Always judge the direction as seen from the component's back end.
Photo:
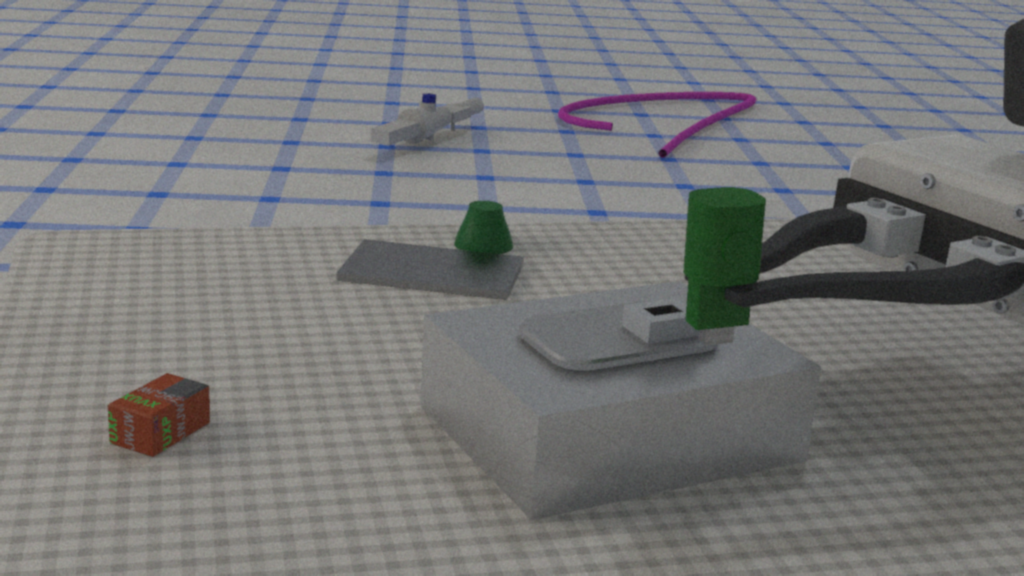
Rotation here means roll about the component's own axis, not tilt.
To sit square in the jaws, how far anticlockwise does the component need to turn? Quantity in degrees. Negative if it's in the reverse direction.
17
